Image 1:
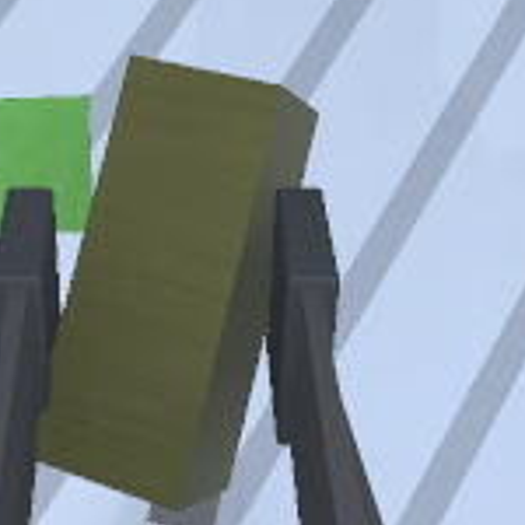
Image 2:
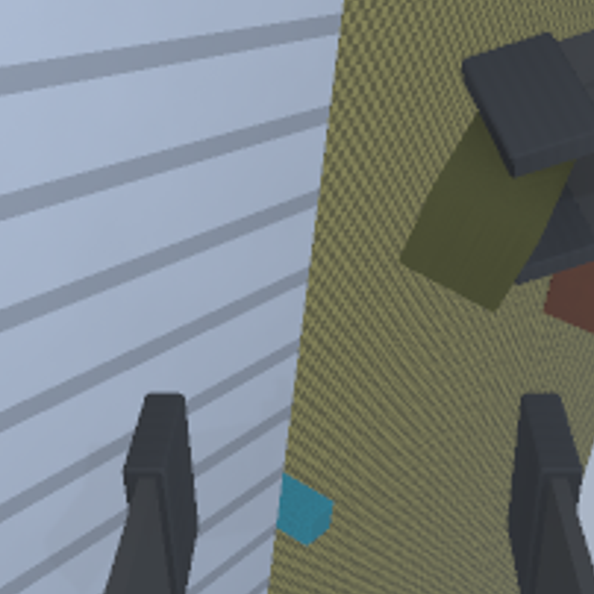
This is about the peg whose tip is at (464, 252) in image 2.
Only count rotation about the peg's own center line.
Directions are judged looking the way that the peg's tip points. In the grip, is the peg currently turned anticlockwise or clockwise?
anticlockwise
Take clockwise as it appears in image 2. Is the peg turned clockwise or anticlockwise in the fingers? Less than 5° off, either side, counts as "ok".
clockwise
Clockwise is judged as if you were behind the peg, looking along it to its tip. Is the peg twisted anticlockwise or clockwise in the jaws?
anticlockwise
